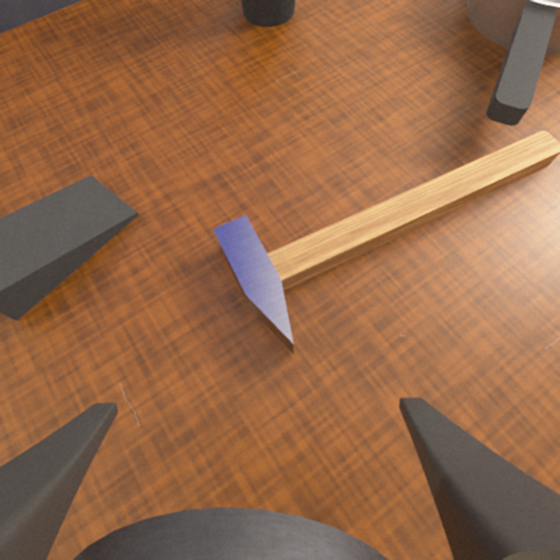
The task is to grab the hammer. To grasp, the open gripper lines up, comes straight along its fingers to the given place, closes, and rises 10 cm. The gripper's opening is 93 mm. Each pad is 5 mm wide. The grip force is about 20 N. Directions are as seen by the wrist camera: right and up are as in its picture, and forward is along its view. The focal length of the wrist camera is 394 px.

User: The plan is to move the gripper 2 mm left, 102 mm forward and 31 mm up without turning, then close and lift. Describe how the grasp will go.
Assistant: It's held firmly, and lifts cleanly.
